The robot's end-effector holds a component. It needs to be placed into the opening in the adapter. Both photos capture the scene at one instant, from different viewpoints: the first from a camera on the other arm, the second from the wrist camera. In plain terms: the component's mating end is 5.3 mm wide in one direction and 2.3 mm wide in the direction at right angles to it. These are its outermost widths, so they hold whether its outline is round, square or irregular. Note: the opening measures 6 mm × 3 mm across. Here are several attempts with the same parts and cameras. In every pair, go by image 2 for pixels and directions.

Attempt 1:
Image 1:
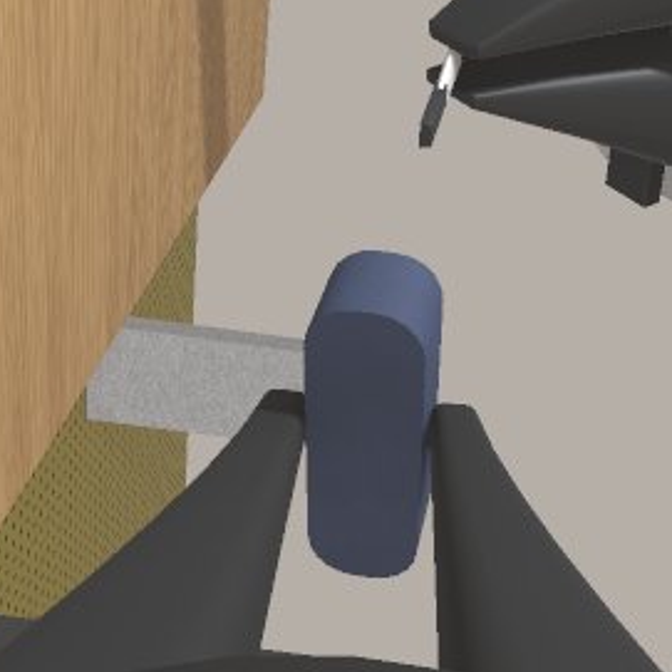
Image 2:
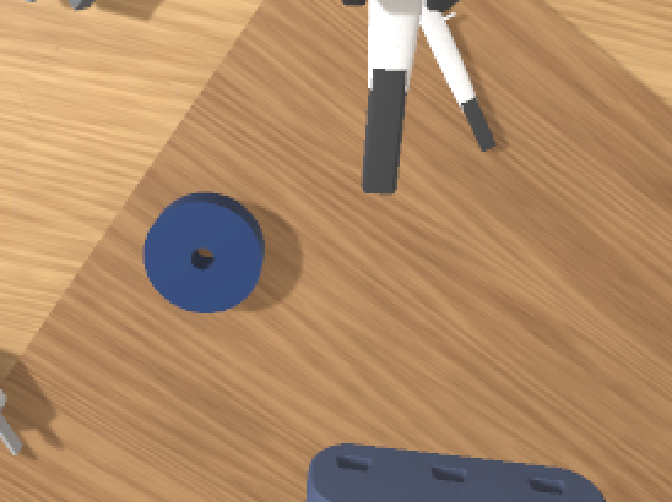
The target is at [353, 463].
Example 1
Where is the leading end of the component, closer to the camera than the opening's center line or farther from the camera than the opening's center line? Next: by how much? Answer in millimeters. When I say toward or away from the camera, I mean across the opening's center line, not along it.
0 mm
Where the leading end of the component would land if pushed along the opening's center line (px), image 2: [353, 463]

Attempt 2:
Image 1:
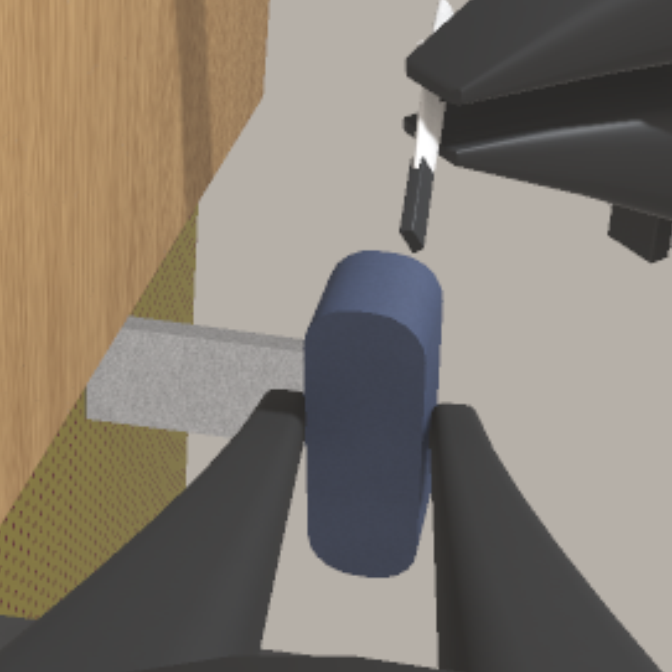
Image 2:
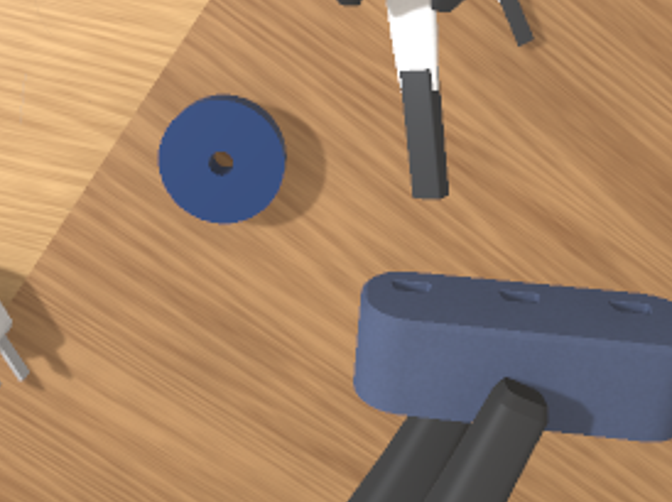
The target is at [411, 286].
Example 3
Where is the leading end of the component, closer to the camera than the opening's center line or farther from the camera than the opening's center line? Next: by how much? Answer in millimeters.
Closer, 4 mm
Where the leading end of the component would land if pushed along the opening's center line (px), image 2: [417, 298]

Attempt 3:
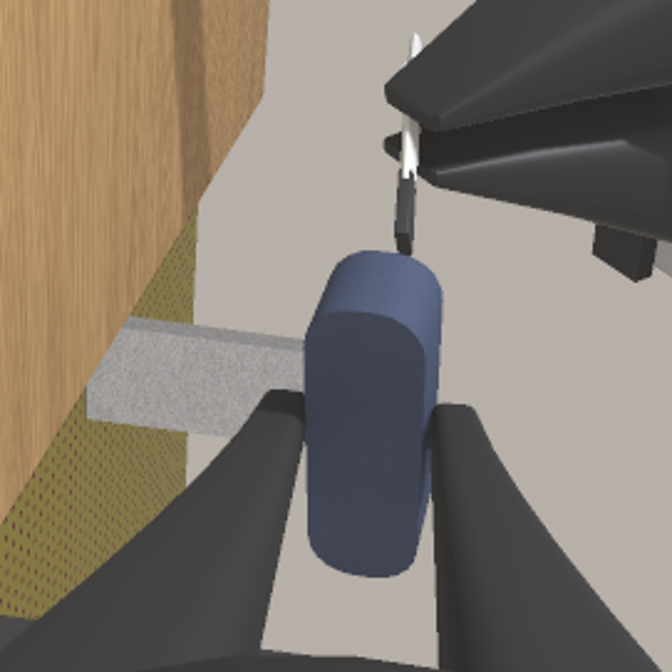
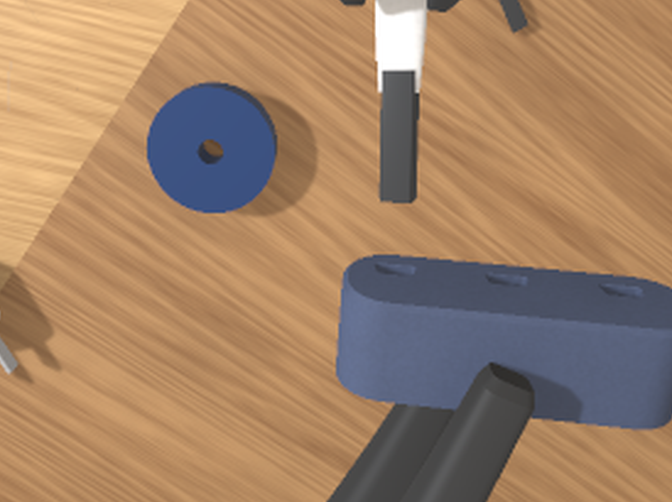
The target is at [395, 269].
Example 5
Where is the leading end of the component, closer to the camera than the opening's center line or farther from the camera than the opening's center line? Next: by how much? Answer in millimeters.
Closer, 3 mm
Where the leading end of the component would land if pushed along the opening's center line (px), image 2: [388, 278]

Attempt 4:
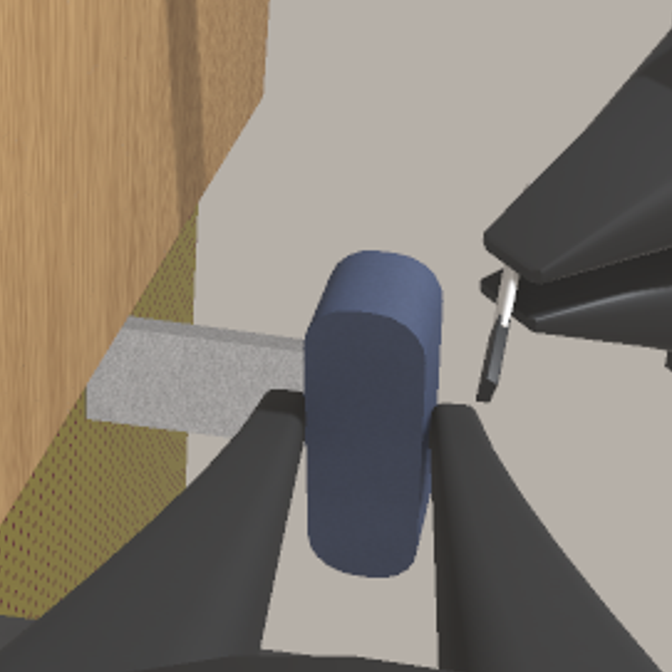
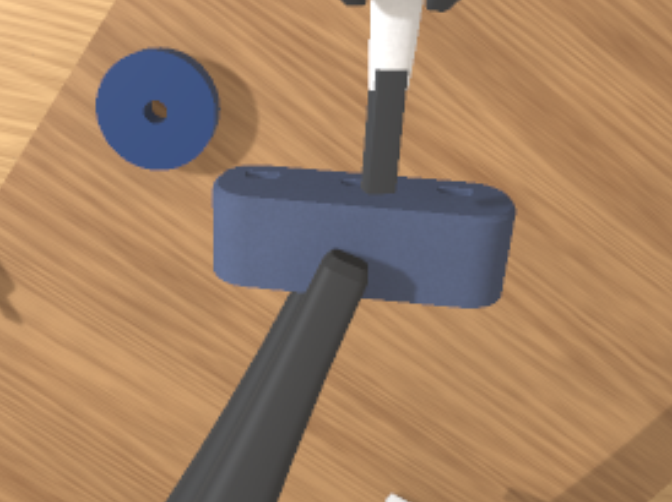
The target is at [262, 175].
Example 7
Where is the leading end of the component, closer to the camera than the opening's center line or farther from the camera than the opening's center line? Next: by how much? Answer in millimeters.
Closer, 20 mm
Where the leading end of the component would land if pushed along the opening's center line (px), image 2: [376, 227]

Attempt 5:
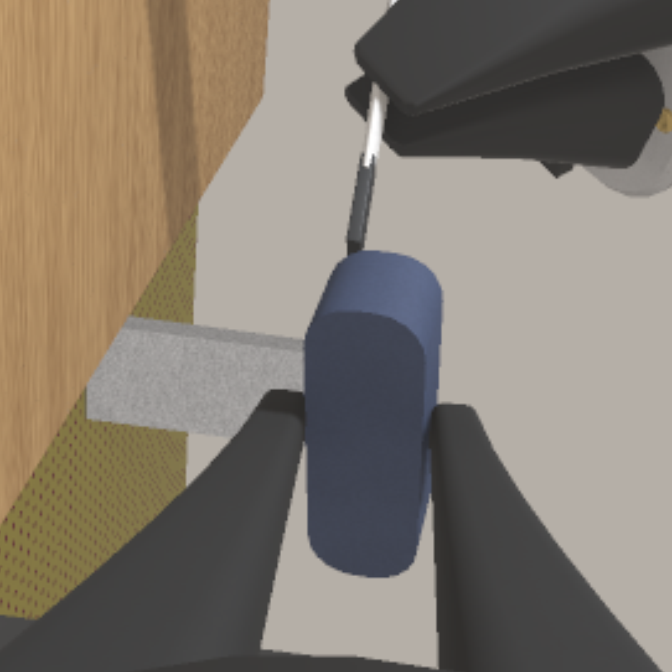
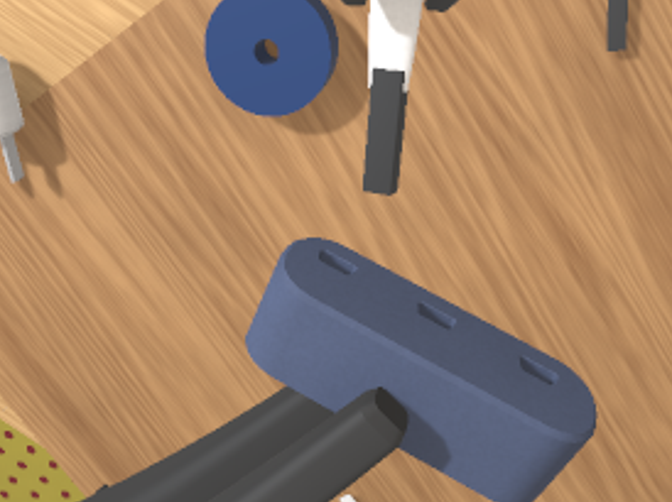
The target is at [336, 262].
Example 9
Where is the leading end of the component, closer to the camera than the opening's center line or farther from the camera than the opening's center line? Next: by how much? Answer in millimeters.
Farther, 5 mm
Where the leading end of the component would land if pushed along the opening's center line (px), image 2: [349, 250]
